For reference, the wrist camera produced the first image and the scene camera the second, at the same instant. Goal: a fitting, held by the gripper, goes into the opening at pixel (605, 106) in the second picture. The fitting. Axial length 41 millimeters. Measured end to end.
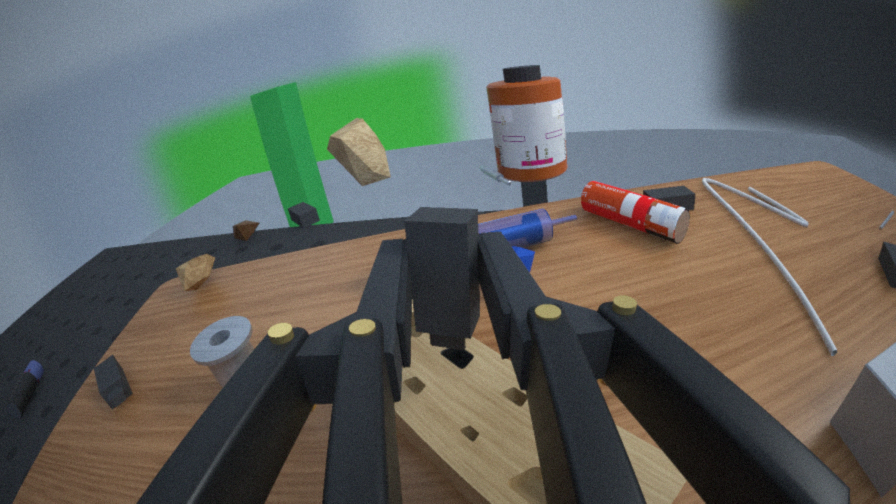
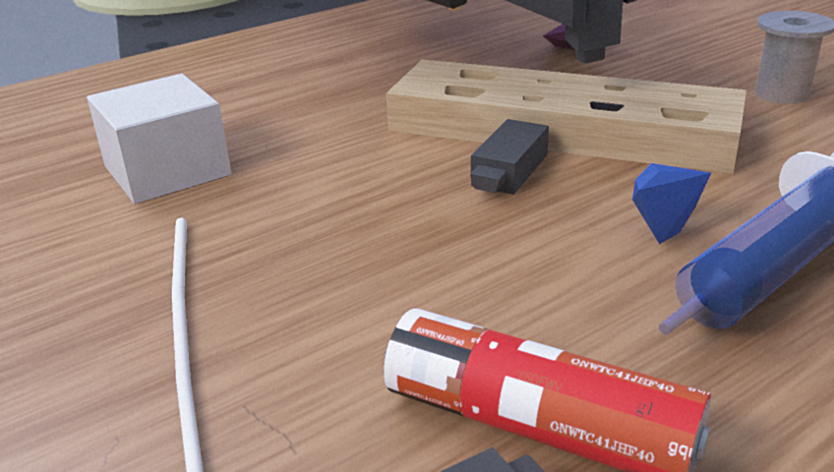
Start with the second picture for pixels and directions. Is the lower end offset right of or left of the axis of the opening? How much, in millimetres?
6.5 mm left
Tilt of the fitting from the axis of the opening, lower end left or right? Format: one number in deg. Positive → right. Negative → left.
1
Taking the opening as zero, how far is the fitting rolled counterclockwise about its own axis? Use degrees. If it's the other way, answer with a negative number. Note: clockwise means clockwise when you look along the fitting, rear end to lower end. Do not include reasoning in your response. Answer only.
35
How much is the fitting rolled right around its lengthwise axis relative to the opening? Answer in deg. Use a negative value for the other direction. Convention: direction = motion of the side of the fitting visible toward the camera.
35
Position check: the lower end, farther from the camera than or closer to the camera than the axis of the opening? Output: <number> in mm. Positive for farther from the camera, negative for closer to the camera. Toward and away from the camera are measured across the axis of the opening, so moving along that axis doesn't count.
7.8
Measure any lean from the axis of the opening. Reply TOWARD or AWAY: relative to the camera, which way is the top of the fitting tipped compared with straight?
TOWARD
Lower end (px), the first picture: (449, 342)
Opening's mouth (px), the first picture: (458, 355)
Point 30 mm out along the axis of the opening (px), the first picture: (443, 284)
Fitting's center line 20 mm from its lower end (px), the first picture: (446, 284)
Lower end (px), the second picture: (591, 58)
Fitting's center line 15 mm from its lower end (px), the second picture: (593, 20)
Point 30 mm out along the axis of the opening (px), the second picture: (612, 26)
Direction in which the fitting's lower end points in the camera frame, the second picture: [0.09, 0.77, 0.63]
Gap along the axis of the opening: 15.5 mm
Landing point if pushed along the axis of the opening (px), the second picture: (588, 97)
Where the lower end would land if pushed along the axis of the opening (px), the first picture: (457, 376)
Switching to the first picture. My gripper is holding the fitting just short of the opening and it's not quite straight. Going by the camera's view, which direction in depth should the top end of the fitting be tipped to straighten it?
Toward the camera
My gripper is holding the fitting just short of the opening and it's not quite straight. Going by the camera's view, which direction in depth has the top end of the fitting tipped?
Away from the camera
